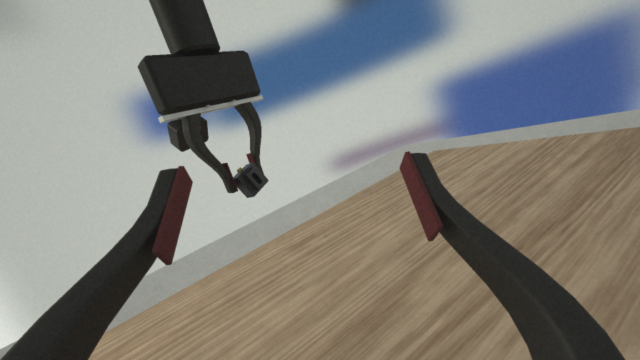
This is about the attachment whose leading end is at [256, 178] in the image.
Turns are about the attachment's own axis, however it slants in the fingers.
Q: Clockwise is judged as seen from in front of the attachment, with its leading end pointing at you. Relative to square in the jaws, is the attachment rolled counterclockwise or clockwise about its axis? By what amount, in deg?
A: 19° counterclockwise
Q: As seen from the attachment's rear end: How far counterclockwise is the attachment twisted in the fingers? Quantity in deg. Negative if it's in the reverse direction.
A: -19
